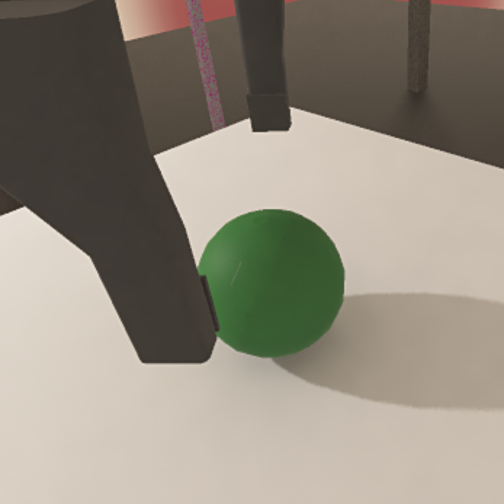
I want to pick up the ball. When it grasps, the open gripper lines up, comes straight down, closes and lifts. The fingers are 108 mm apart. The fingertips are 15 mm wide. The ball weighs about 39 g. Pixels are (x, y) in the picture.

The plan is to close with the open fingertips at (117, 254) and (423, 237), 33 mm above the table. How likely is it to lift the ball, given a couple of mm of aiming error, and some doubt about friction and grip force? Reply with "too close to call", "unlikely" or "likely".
too close to call
